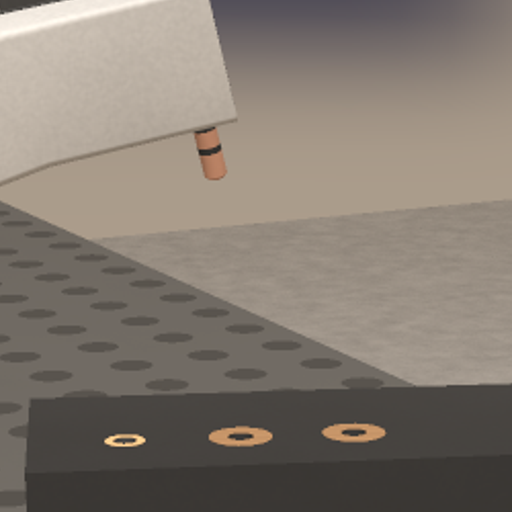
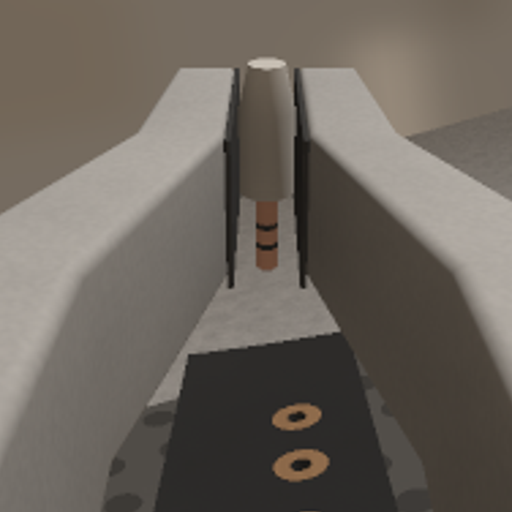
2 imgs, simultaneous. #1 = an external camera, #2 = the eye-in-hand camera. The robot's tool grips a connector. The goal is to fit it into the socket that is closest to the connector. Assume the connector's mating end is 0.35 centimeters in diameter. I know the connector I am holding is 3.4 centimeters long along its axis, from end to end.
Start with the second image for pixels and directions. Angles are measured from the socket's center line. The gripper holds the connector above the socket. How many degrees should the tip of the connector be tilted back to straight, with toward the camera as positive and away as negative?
+13°

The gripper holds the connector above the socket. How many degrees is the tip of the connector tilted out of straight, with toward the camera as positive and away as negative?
-13°

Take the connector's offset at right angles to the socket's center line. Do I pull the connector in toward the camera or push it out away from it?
Push it out away from the camera, 3.0 mm.

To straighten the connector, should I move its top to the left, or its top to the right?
Top to the left

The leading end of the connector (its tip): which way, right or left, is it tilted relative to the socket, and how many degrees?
Left, 9°

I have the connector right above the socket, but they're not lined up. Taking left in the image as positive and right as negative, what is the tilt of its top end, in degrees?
-9°
